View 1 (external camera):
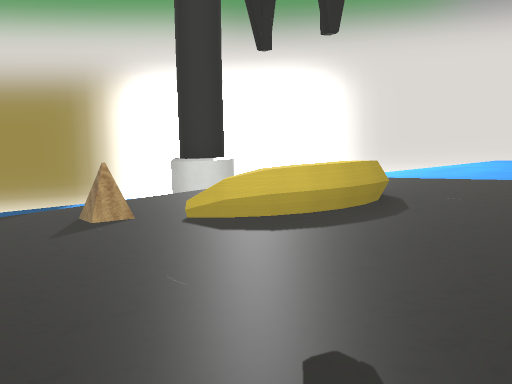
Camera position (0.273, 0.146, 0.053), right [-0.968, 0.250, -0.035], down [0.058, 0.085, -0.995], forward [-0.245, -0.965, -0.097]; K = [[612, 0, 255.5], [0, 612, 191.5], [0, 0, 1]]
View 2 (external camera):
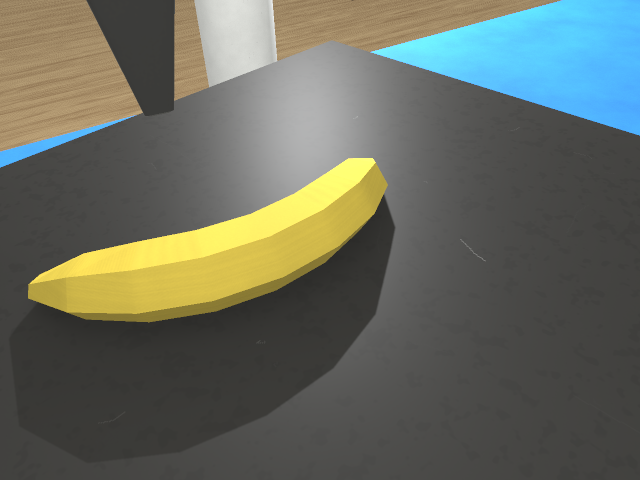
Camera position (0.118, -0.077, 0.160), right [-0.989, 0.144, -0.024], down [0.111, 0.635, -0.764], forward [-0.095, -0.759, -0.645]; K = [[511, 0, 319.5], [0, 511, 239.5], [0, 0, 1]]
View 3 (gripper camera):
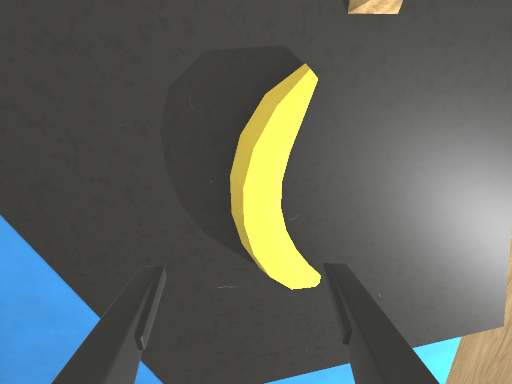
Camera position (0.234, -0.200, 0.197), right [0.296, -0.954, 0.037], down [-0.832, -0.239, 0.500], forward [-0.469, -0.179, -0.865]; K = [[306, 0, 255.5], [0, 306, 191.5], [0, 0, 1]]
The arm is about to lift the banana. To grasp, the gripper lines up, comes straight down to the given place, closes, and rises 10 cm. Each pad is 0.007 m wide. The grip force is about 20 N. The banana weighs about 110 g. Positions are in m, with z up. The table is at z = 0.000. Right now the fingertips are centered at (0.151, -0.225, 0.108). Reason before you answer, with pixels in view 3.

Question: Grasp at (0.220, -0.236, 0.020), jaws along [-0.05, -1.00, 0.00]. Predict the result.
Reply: Open fingertips: (243, 45) and (347, 87)
Their height above the table: 0.020 m
Way in: clear.
Between the pads: nothing. They close 0.007 m short of it.
Answer: The fingers miss it, and close on air.
